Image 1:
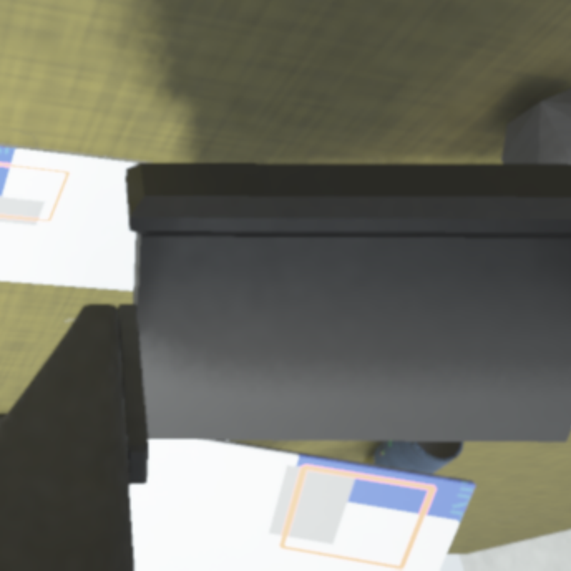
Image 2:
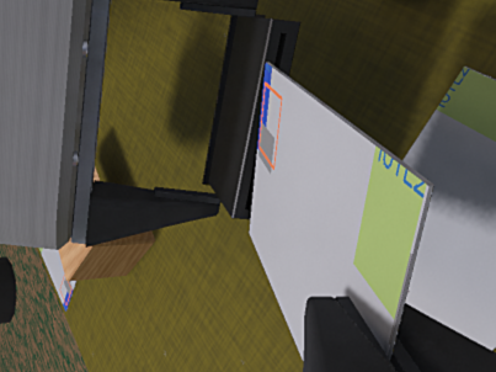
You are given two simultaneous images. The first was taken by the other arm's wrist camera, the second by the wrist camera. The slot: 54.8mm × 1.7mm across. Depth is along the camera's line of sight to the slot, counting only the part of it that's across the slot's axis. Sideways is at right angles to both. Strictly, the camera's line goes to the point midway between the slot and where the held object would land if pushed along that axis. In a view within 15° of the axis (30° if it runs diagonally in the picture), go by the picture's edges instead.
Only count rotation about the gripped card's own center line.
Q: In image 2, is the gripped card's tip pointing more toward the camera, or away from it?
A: away
